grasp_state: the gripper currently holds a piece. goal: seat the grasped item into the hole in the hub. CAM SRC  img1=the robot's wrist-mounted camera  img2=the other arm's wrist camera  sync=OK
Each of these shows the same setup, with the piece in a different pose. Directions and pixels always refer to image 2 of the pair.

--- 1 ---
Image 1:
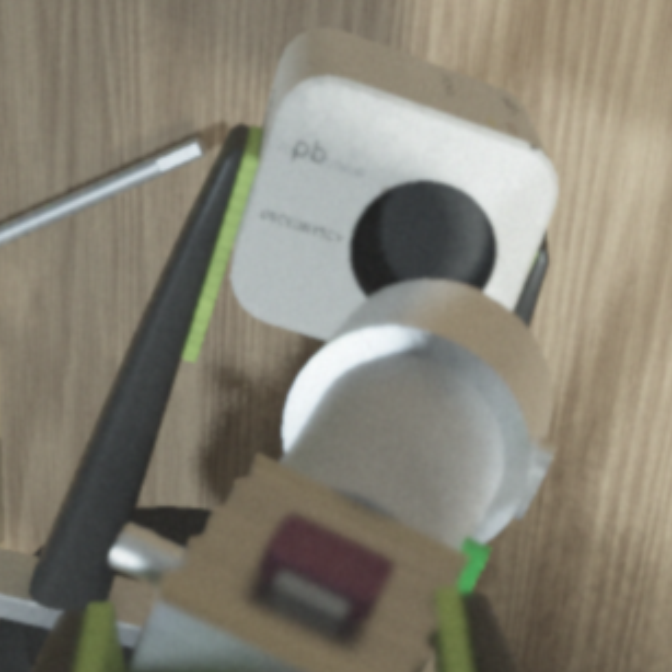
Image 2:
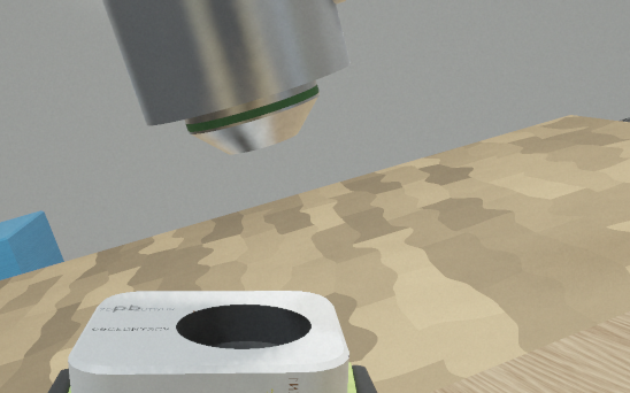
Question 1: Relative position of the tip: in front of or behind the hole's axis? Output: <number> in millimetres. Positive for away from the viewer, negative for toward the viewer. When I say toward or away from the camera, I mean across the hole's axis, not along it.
-4.4
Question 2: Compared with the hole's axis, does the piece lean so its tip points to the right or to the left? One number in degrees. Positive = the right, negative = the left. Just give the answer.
+17
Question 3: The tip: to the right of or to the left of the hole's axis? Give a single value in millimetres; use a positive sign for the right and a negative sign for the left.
+2.9
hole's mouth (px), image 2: (244, 324)
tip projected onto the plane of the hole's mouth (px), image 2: (263, 334)

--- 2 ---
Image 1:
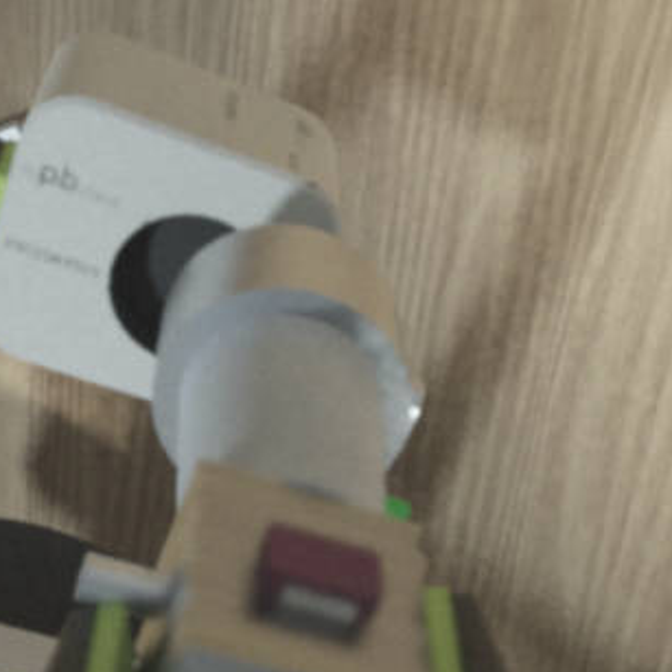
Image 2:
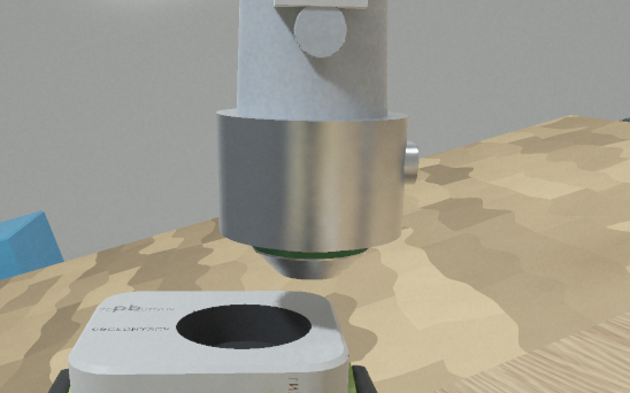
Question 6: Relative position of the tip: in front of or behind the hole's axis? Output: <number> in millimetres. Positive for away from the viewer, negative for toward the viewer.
+5.2
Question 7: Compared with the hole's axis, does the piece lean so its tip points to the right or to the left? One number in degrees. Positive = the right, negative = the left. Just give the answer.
0
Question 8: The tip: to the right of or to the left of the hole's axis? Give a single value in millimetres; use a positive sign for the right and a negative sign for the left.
+10.2
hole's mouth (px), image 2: (244, 324)
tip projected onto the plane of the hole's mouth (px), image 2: (309, 314)

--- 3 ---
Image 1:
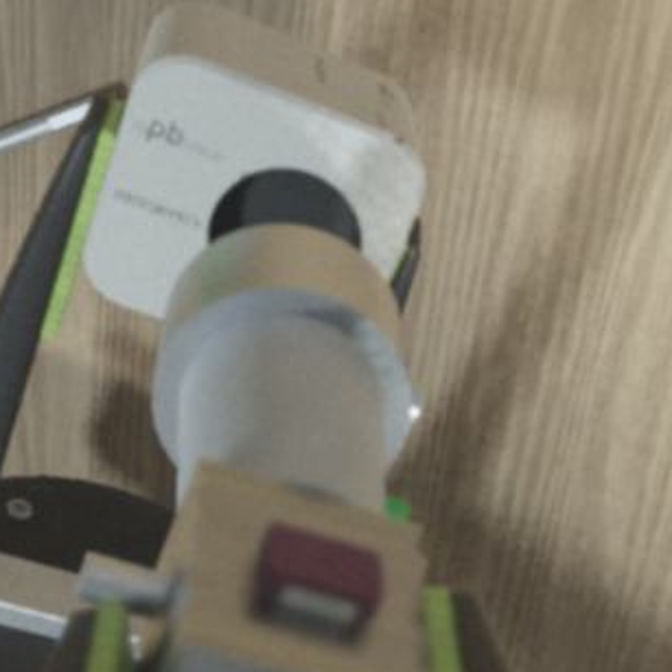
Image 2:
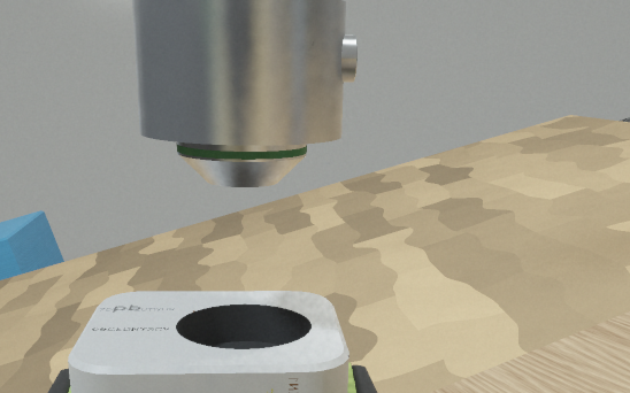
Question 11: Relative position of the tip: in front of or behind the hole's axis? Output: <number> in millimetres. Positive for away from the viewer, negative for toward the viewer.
0.0
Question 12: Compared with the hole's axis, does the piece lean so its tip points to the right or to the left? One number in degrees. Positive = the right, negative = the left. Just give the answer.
0
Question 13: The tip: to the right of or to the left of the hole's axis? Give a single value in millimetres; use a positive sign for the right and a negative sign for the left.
0.0
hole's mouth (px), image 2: (244, 324)
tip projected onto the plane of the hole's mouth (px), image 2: (244, 324)

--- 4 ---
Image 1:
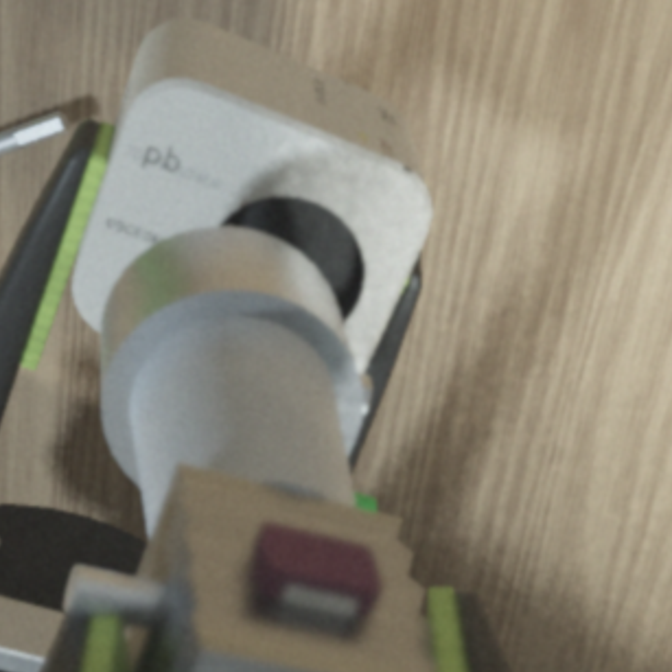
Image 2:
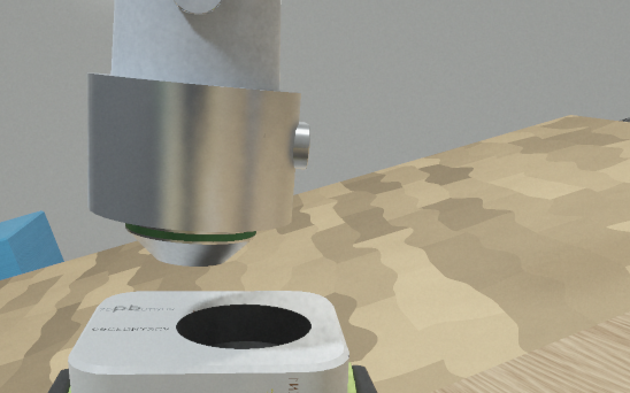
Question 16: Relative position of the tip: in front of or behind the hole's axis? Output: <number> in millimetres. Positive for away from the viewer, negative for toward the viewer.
-3.2
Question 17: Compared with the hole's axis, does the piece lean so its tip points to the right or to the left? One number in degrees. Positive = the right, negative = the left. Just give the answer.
-4
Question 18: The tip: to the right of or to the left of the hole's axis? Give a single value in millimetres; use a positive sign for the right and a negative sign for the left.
-7.7
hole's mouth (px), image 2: (244, 324)
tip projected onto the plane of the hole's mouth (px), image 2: (193, 332)

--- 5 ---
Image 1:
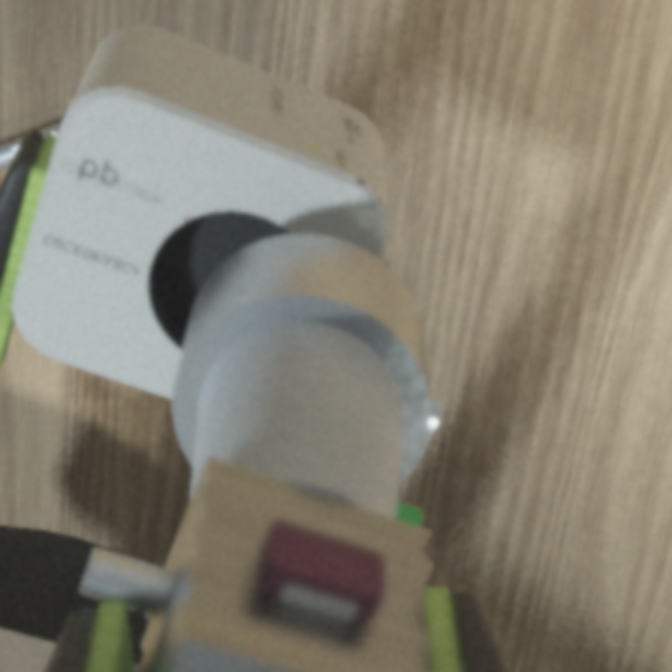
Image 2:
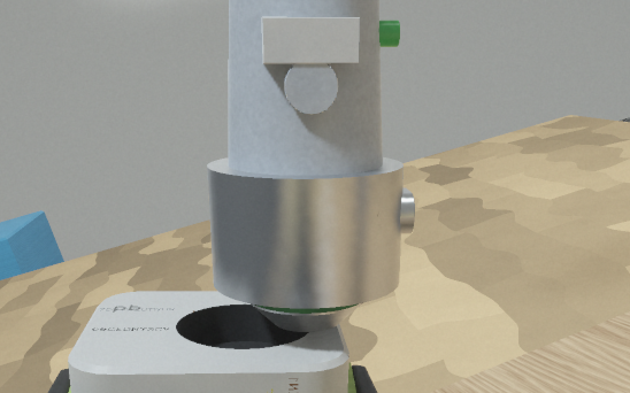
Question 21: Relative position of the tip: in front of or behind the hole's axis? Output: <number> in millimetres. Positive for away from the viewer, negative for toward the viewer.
+0.2
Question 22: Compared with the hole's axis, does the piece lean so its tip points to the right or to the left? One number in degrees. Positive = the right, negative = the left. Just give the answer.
+2
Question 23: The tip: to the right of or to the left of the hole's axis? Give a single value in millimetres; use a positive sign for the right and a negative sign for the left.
+9.7
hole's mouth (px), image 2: (244, 324)
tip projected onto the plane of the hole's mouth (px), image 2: (306, 324)
